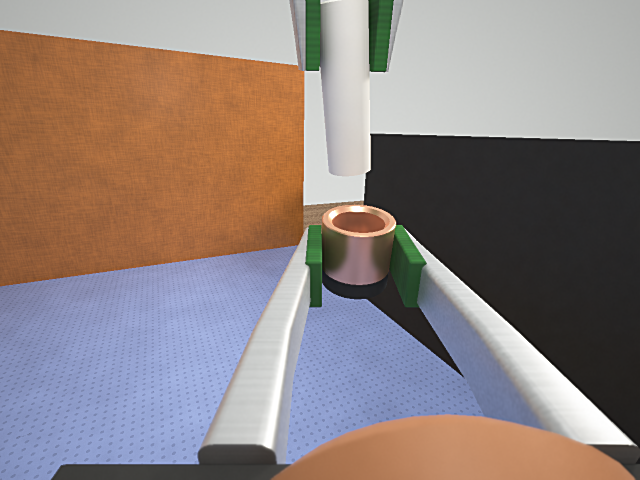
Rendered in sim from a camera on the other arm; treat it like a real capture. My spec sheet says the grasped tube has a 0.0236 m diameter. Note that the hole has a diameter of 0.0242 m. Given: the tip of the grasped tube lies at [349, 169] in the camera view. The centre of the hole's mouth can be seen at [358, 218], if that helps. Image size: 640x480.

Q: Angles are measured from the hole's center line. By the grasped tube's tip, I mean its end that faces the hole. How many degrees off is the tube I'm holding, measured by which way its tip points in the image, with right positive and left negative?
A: 6°
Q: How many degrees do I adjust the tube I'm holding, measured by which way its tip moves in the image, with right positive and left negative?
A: -6°
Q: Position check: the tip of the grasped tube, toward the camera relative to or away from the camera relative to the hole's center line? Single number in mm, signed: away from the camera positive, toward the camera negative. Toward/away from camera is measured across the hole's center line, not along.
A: 44.9
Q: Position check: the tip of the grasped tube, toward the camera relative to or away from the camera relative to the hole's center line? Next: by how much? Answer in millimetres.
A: away, 44.9 mm
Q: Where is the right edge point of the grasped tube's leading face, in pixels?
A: [370, 168]
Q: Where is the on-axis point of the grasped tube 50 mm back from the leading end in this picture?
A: [344, 69]
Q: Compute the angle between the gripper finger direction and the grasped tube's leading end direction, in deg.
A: 6 deg
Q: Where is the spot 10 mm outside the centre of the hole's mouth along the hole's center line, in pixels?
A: [360, 197]
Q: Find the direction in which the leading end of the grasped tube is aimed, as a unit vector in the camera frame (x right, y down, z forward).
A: [0.09, 0.86, 0.49]
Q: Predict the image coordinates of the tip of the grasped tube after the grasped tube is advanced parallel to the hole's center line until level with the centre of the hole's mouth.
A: [348, 184]
